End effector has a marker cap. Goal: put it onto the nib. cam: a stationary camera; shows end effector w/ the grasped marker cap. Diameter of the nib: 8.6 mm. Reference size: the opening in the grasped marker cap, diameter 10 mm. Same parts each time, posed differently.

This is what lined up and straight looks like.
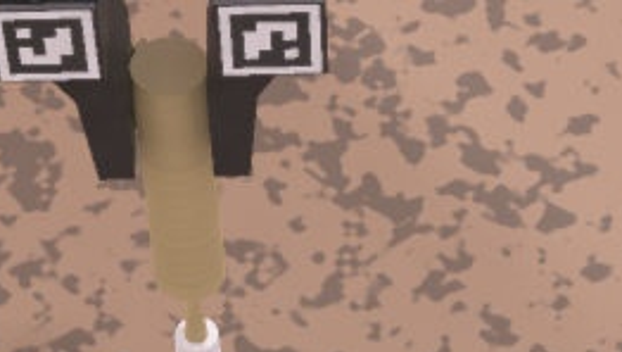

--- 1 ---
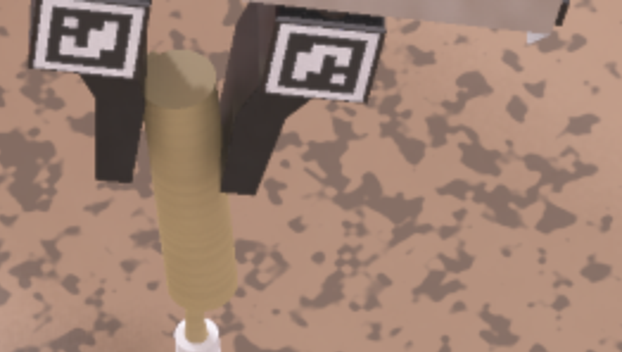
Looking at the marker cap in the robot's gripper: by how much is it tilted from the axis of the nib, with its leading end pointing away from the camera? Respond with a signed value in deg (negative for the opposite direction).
0
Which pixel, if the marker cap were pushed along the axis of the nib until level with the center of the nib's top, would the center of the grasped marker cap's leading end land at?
(203,298)

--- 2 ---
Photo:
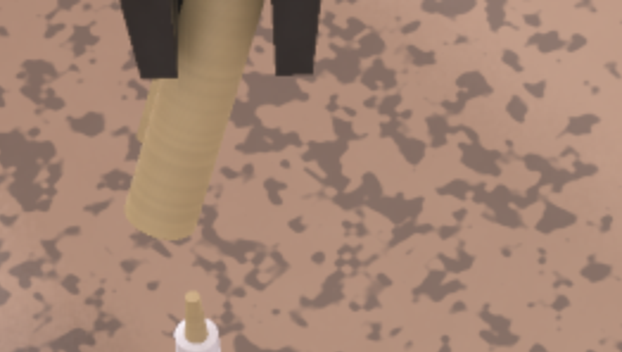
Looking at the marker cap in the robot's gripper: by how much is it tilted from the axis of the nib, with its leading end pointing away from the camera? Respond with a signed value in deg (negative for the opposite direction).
-15
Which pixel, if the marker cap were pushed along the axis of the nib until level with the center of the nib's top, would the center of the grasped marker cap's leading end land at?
(170,306)

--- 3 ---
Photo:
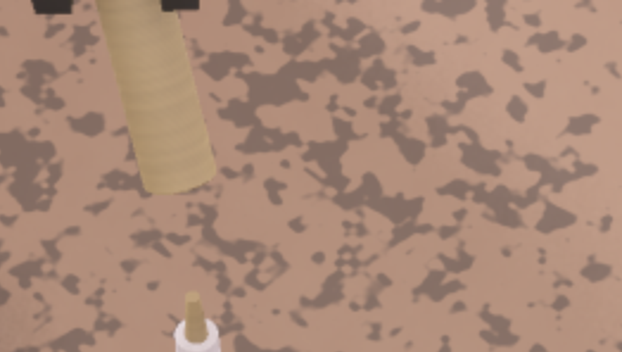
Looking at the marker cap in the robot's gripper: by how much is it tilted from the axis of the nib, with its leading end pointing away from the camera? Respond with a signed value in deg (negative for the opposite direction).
-31
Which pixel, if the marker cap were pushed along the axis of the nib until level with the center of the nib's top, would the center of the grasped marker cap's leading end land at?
(192,295)

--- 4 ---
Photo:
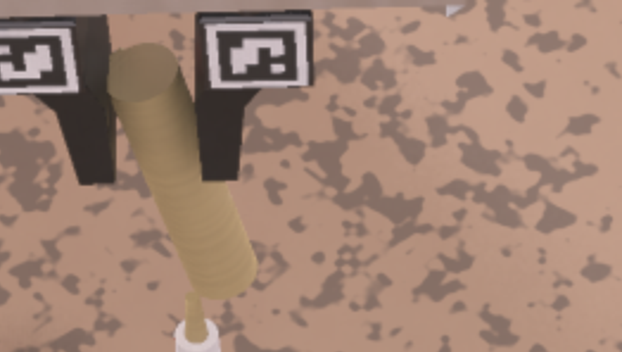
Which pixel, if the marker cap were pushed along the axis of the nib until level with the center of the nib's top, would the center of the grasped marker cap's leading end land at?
(224,277)

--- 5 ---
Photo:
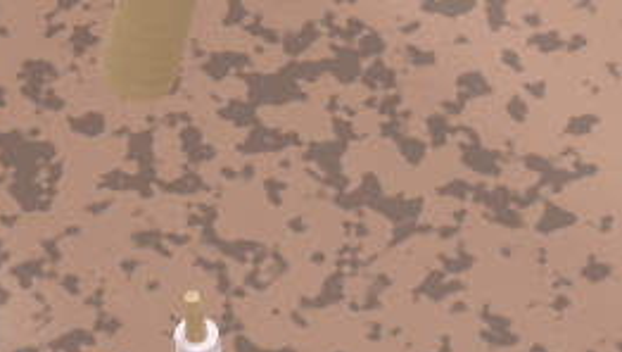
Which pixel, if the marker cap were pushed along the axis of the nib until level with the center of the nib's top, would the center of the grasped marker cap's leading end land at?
(160,274)

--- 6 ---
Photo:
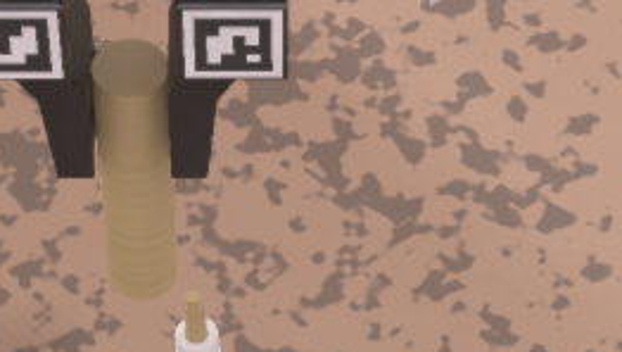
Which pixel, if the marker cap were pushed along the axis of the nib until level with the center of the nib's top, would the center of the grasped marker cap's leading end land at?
(144,276)

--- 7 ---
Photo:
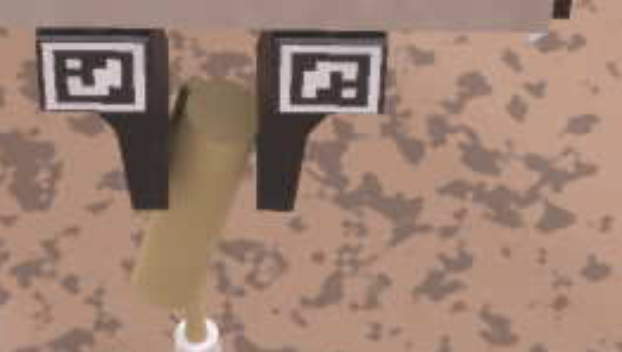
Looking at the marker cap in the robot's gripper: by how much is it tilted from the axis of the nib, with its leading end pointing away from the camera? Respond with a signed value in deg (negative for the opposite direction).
8
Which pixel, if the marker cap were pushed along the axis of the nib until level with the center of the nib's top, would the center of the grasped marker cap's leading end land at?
(169,293)
